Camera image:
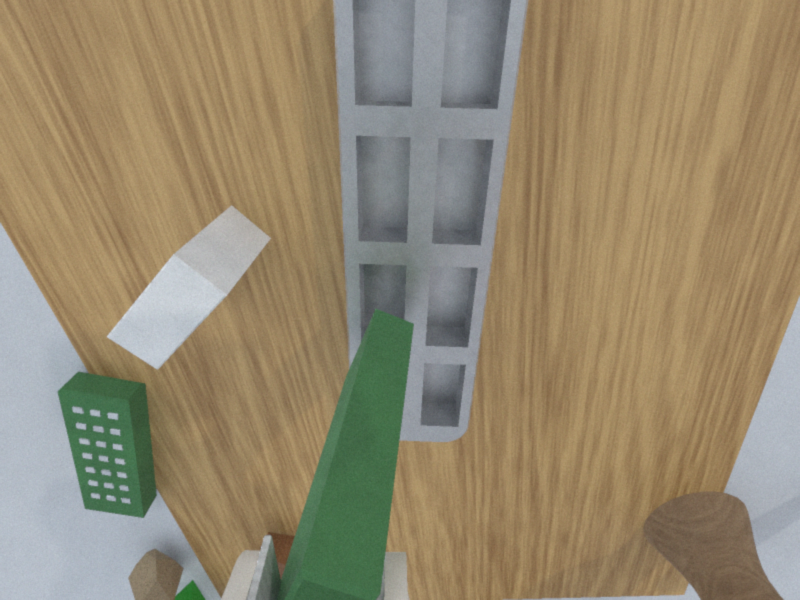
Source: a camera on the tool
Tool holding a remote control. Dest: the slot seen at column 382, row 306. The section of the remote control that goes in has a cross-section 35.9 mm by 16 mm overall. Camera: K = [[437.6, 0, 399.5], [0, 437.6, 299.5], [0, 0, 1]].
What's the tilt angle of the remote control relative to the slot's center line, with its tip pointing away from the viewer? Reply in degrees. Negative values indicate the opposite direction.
1
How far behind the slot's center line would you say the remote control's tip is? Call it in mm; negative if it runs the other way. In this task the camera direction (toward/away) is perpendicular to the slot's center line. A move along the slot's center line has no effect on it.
13
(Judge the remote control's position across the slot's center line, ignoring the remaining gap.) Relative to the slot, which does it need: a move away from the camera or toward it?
toward
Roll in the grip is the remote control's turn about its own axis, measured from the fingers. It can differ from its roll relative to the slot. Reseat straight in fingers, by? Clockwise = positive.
-21°
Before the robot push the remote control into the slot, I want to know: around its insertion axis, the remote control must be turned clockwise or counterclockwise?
Counterclockwise
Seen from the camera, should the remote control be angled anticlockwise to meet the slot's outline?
Yes
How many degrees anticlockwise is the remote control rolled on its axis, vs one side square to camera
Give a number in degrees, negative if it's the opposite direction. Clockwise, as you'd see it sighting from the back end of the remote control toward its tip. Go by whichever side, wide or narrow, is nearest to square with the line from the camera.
-10
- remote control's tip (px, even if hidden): (379,349)
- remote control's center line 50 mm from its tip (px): (357,442)
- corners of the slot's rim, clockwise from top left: (359,263), (406,265), (403,345), (361,343)
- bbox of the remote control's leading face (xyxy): [350, 310, 410, 383]
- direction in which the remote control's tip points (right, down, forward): [0.09, -0.48, 0.87]
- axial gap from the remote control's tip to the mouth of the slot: 12 mm
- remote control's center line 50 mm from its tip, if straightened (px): (367,444)
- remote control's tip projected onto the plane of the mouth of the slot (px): (381,332)
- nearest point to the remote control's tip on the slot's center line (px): (380,321)
